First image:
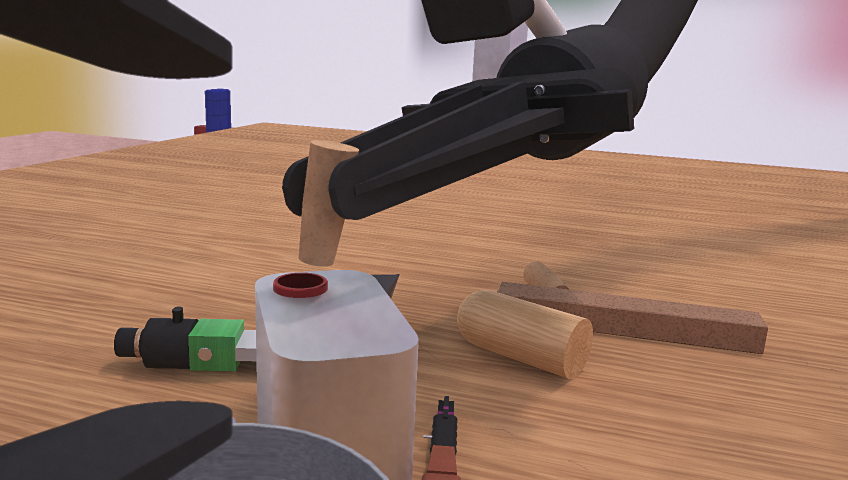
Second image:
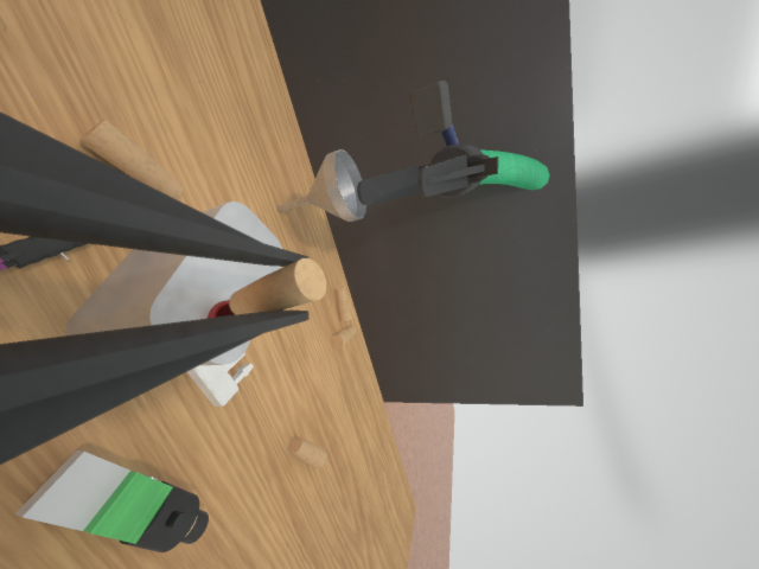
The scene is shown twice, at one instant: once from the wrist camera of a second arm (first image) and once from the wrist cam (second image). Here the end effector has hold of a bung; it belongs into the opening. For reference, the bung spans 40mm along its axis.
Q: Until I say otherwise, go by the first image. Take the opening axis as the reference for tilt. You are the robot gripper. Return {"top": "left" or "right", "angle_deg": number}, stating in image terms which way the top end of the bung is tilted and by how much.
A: {"top": "right", "angle_deg": 9}
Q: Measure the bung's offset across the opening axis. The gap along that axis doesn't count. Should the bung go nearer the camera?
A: No
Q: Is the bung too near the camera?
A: Yes
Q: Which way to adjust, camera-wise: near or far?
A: Far.
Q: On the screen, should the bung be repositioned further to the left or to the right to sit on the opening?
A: It should be repositioned further to the left.
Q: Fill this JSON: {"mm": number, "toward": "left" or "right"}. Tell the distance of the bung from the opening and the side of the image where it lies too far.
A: {"mm": 5.3, "toward": "right"}
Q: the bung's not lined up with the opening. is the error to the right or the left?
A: to the right
